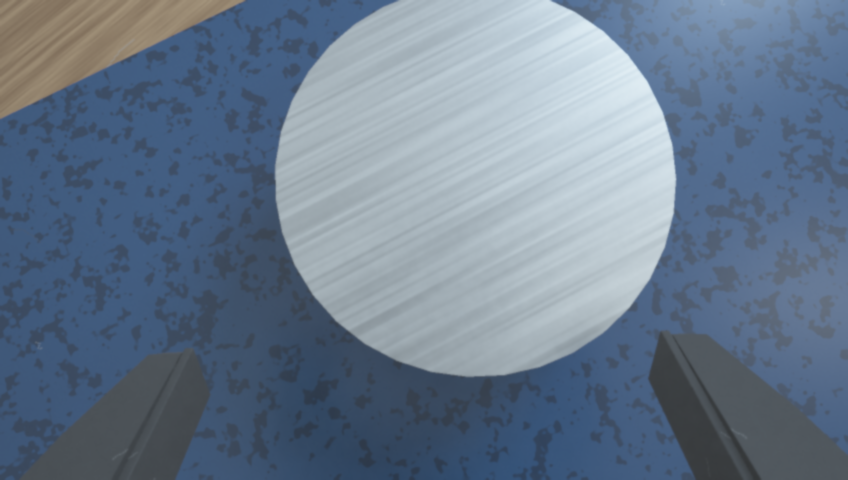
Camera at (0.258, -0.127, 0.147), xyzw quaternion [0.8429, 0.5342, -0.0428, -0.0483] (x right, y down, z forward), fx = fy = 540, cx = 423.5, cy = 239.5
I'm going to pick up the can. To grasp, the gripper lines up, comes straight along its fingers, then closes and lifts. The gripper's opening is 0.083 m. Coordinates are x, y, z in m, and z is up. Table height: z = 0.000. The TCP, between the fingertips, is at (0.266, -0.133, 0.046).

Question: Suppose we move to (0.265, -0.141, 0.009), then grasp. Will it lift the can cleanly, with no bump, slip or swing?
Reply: No.
